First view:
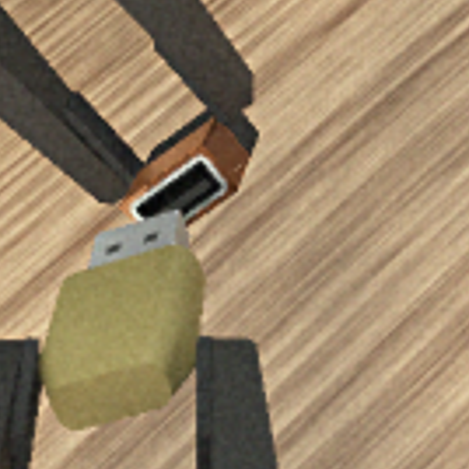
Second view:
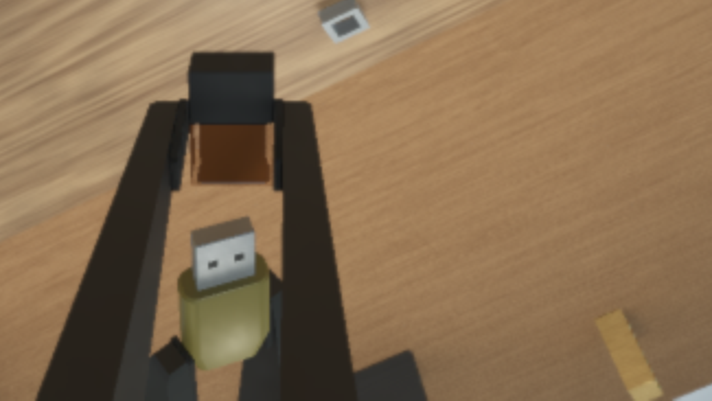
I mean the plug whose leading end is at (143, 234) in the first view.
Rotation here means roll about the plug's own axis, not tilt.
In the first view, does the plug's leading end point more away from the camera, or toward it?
away

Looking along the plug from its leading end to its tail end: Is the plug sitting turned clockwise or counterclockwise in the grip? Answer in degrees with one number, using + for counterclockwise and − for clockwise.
-20.3
